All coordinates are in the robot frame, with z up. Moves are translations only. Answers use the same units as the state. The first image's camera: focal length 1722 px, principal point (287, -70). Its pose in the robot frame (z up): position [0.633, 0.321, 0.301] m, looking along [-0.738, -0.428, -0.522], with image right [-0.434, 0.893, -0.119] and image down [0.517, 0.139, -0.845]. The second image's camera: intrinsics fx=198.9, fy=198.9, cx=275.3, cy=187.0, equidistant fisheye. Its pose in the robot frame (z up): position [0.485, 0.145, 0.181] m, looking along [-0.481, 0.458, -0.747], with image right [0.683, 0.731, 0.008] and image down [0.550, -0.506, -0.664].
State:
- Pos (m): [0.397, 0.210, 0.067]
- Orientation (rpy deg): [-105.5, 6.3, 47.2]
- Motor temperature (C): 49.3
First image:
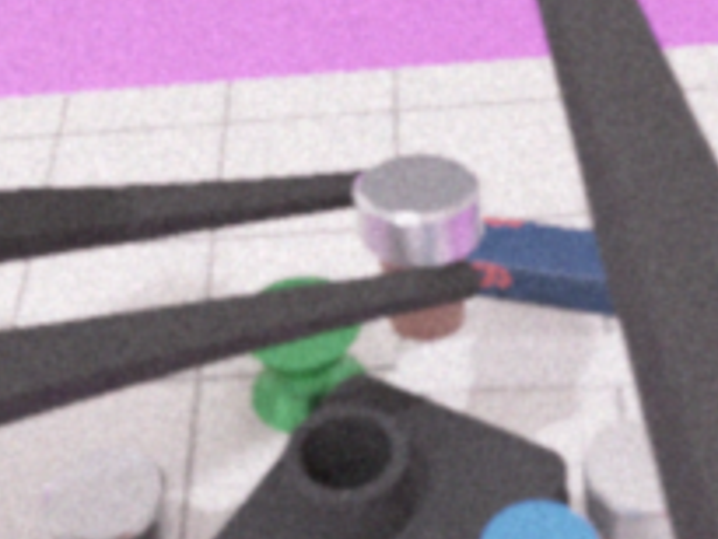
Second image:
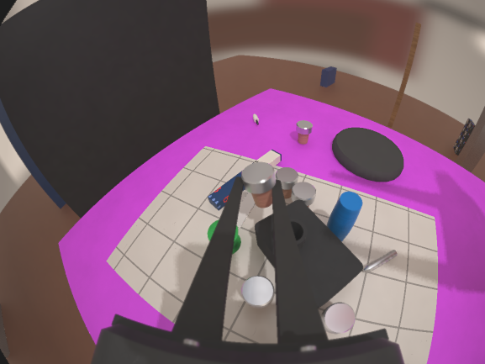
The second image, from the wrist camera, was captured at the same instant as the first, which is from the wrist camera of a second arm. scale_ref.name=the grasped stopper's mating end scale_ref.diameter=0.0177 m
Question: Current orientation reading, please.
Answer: [-105.5, 6.3, 47.2]
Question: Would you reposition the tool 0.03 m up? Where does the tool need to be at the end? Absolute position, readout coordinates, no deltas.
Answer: [0.397, 0.210, 0.097]
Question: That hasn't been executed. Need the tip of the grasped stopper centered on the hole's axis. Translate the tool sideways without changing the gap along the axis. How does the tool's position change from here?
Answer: [0.035, -0.003, 0.000]
